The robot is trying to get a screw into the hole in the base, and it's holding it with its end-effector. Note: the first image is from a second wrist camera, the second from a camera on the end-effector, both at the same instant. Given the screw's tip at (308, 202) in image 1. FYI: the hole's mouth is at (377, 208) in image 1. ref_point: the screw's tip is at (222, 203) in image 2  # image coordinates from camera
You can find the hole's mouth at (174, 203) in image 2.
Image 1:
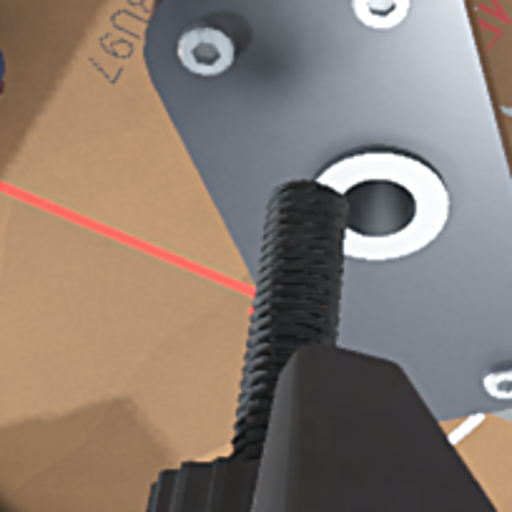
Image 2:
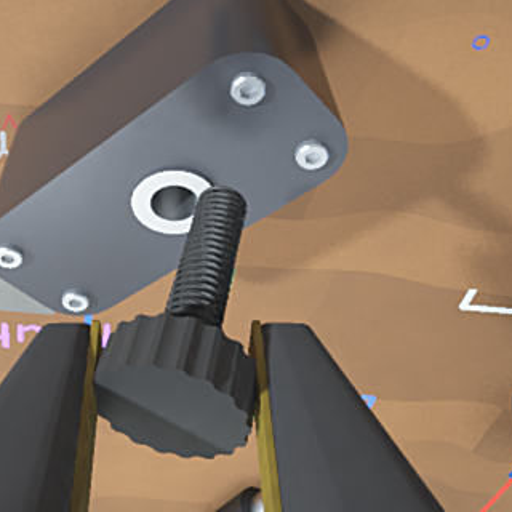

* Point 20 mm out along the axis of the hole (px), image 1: (387, 407)
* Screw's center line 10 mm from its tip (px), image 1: (293, 326)
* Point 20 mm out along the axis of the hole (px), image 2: (174, 326)
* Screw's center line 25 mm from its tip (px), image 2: (173, 395)
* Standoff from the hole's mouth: 8.9 mm
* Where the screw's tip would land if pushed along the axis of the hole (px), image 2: (218, 155)
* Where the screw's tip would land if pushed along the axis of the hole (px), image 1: (310, 126)
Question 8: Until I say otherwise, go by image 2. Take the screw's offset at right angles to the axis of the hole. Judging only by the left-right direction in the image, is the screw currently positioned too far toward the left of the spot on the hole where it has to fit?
No
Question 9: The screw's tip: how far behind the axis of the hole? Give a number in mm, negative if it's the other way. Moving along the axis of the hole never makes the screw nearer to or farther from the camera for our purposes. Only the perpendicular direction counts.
-8.2
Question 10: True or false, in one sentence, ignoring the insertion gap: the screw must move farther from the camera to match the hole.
True, it must move farther from the camera.
